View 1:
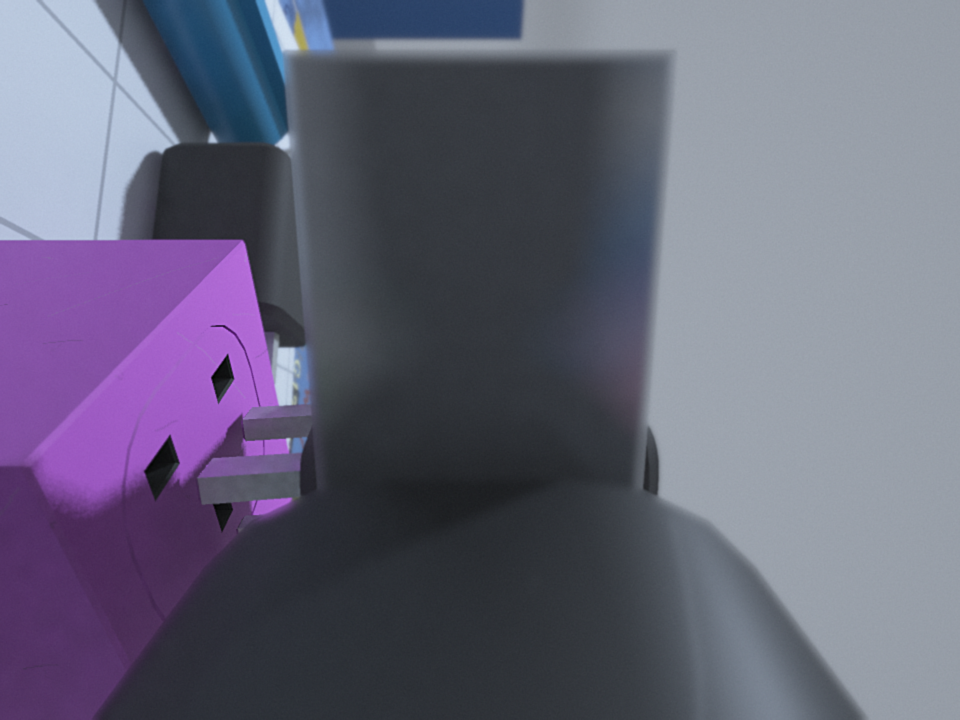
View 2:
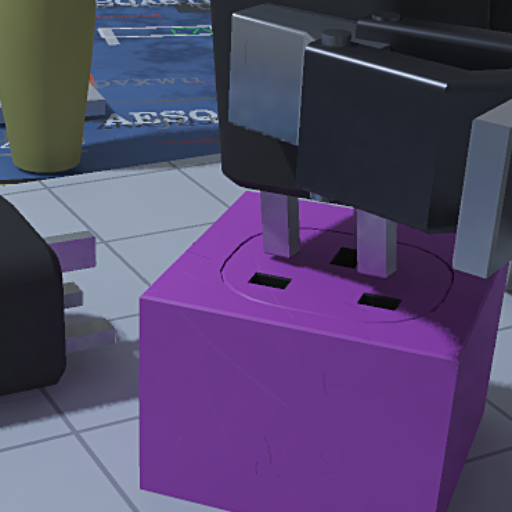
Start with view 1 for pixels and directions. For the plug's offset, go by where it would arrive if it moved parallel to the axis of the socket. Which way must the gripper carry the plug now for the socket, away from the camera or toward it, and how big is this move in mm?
Toward the camera, 4 mm.
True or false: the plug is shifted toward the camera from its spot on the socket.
False
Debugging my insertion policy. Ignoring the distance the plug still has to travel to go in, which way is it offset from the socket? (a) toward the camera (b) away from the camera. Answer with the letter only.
b
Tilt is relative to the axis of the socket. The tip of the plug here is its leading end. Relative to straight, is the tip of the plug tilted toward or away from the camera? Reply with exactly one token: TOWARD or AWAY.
TOWARD
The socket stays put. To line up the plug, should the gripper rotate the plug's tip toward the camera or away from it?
Rotate the tip 5° away from the camera.
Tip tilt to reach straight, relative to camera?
5° away from the camera.
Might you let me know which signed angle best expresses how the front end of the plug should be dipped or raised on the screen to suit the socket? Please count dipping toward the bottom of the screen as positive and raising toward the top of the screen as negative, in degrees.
-4°
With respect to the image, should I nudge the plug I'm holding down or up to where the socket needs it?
up
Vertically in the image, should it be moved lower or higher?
Higher
